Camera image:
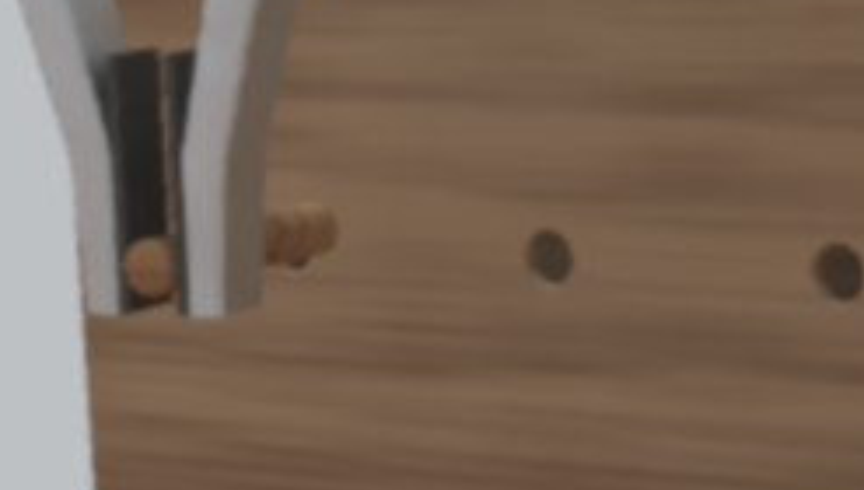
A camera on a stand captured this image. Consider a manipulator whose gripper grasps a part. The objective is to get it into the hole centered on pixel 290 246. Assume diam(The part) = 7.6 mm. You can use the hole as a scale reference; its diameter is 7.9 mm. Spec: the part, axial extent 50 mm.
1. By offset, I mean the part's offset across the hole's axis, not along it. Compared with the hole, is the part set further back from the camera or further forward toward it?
Further forward
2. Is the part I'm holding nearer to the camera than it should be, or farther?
It's nearer than it should be.
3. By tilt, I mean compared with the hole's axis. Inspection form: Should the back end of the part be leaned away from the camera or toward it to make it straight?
The back end should be leaned 13.2° away from the camera.
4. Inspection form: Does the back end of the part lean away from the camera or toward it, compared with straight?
The back end leans 13.2° toward the camera.
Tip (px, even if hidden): (316, 228)
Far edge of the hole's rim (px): (270, 249)
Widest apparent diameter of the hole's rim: 53 px
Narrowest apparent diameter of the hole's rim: 40 px
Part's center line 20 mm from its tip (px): (251, 243)
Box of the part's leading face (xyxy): [296, 206, 336, 250]
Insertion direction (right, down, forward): [0.75, -0.07, 0.66]
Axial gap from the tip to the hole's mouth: 0.018 m
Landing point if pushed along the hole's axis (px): (394, 213)
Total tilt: 13.2°
